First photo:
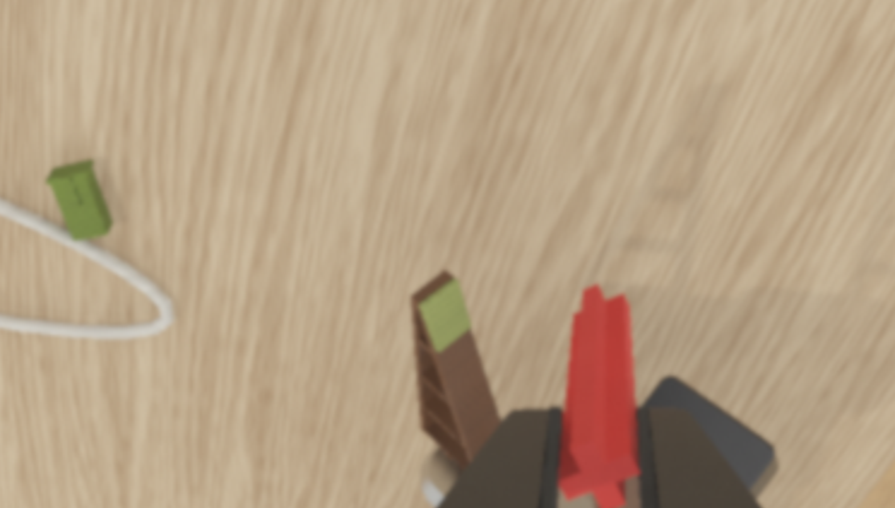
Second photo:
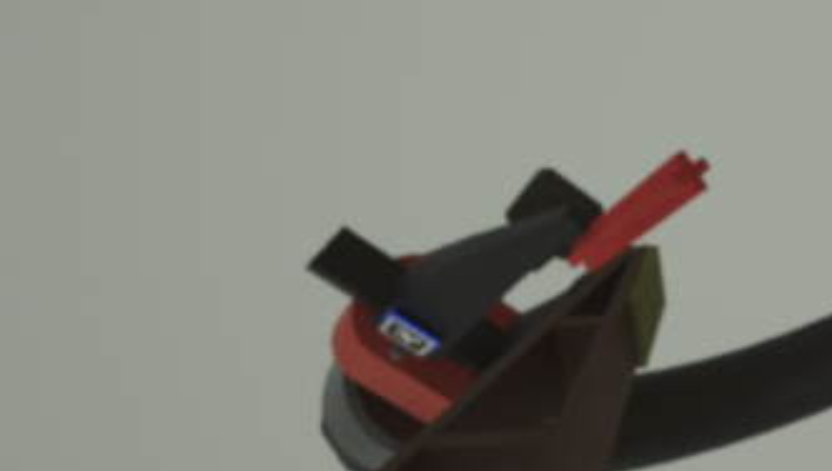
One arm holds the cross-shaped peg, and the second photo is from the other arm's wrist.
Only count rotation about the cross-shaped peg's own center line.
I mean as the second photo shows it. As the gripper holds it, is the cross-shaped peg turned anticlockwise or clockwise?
clockwise
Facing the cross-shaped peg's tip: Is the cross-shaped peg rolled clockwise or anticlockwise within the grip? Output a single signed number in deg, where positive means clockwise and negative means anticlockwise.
+24.2
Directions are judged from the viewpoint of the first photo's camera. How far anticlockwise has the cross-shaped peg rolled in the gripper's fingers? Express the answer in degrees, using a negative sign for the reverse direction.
+24.2
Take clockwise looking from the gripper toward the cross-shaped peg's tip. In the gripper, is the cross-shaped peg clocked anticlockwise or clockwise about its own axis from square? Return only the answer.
anticlockwise
